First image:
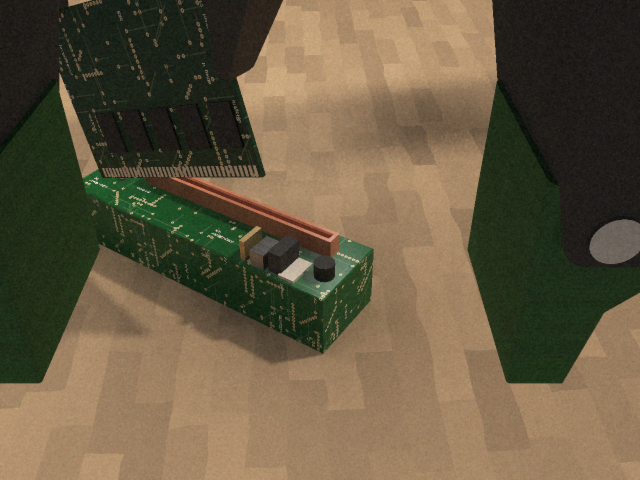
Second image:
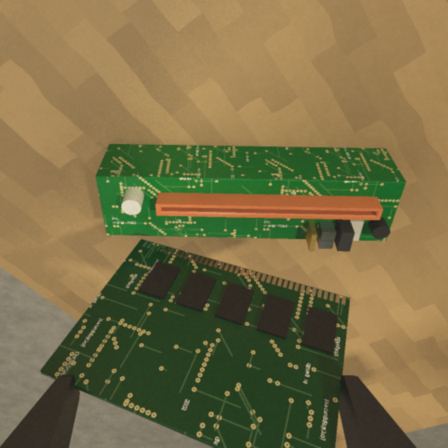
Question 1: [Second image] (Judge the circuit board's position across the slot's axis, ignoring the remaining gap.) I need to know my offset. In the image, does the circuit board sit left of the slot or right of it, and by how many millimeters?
Left of it, 13.1 mm
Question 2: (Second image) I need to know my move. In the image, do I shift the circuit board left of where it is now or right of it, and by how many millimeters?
Right of it, 13.1 mm
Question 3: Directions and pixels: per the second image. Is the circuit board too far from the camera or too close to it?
Too far from the camera, by 14.3 mm.
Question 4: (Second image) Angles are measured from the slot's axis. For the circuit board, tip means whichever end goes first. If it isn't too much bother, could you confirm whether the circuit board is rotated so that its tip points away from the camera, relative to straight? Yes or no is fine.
Yes
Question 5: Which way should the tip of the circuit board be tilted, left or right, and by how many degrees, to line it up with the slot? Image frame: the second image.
Left, 18.5 degrees
